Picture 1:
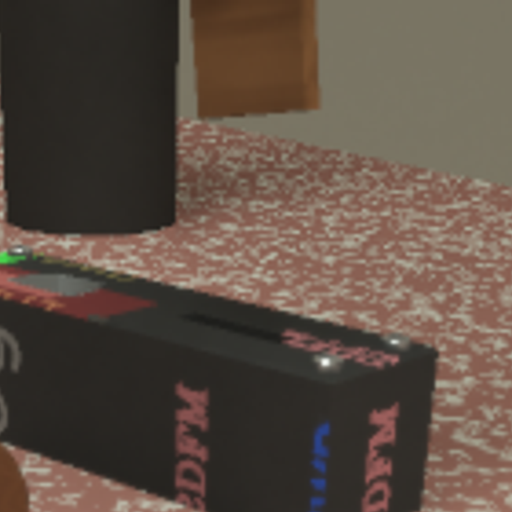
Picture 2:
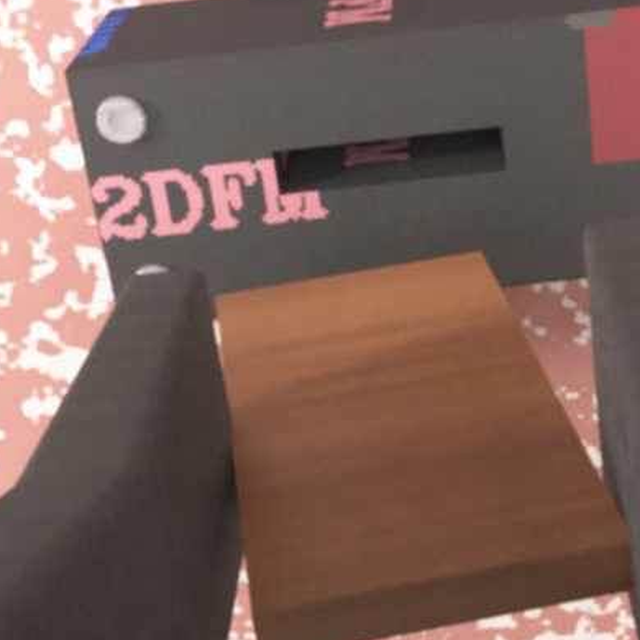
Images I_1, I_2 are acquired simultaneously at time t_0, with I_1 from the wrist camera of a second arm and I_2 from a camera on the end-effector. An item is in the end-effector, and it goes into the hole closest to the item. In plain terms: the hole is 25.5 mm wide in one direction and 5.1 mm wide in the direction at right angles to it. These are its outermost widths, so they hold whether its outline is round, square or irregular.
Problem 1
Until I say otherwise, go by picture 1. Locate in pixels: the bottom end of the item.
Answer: [257, 114]
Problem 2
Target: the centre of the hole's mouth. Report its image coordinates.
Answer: [236, 327]
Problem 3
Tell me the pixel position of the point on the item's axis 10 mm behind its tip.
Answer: [253, 47]
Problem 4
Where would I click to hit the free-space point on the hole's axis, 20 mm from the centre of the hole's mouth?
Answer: [240, 211]
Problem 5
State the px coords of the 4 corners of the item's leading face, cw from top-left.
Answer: [198, 120], [213, 118], [320, 109], [305, 110]
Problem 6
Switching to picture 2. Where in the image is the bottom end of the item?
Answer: [351, 291]
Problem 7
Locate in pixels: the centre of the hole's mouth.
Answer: [389, 161]
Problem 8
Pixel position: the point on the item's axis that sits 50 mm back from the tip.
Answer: [447, 596]
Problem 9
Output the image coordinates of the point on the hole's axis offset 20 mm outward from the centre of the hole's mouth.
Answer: [387, 224]
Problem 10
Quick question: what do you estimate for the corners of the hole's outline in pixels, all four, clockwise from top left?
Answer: [271, 151], [502, 125], [506, 170], [278, 195]
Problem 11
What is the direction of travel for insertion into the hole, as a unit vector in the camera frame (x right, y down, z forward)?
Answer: [-0.03, -0.43, 0.90]
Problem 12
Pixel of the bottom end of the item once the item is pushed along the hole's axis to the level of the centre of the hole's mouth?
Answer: [363, 165]
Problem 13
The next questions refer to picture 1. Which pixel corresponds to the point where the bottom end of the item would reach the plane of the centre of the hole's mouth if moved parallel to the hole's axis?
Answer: [249, 330]
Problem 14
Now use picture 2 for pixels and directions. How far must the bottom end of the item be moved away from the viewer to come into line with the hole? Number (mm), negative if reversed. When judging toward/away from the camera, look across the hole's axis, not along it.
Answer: -0.8
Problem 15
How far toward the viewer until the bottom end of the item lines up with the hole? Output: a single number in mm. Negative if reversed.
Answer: +0.8
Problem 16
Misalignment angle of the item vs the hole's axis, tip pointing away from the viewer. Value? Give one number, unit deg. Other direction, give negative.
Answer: +1
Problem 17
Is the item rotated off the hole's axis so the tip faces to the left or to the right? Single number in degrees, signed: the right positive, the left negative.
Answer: -9
